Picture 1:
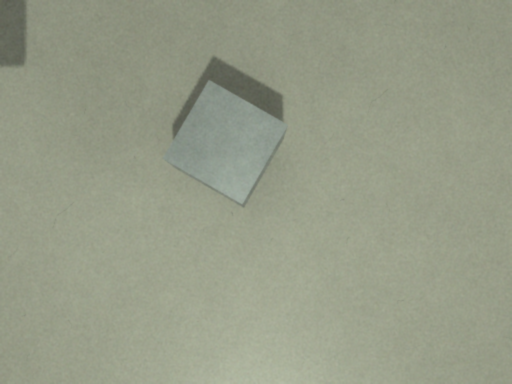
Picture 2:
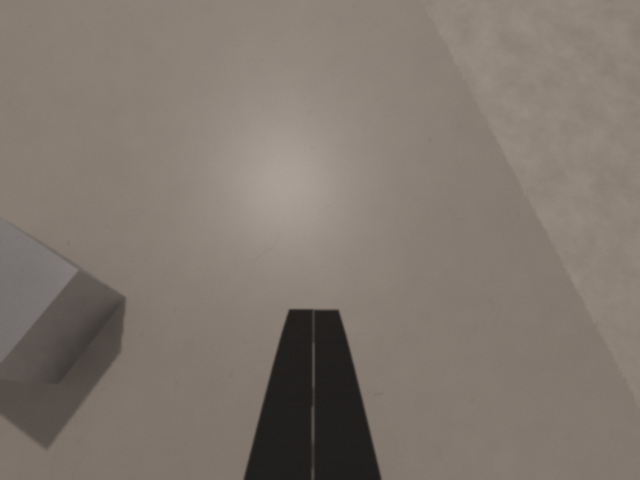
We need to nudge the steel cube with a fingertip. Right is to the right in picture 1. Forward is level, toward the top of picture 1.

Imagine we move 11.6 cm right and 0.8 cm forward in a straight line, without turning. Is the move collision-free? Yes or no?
Yes
